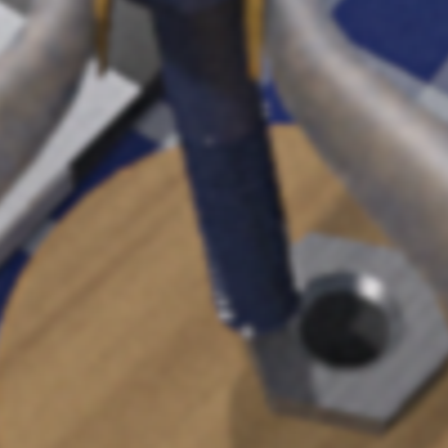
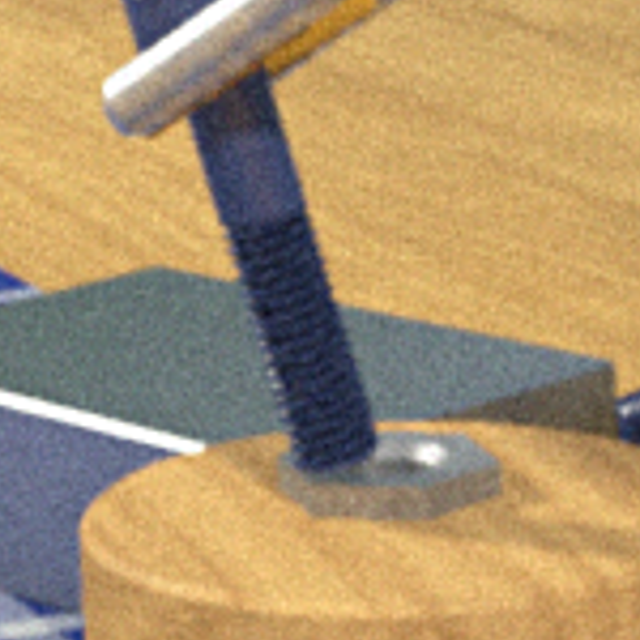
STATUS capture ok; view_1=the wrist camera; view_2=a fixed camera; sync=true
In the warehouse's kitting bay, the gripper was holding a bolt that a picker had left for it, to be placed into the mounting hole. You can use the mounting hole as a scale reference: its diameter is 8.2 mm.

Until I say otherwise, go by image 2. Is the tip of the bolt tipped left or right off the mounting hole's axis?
right
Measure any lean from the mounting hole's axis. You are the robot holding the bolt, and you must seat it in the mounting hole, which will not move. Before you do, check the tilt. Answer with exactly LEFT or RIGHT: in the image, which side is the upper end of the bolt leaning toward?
LEFT
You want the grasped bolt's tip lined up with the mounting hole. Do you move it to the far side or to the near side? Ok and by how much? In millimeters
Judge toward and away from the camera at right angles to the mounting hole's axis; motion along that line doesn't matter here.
6.4 mm to the far side
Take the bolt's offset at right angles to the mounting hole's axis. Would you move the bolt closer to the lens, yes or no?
No
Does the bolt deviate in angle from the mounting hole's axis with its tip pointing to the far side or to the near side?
far side
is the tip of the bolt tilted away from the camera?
yes
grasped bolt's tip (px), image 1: [259, 304]
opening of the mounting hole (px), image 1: [345, 322]
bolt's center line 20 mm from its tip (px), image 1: [224, 136]
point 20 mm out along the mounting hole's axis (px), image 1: [358, 188]
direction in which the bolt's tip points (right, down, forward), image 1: [0.17, 0.83, 0.53]
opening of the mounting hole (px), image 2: [388, 458]
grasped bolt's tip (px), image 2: [338, 457]
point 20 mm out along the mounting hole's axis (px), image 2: [378, 232]
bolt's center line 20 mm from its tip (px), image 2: [271, 239]
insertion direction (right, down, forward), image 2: [0.05, 0.99, 0.09]
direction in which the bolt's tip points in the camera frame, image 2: [0.29, 0.95, 0.13]
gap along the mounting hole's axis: 2.0 mm
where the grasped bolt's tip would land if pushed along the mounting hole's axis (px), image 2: [339, 480]
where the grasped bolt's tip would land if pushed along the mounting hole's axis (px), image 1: [259, 316]
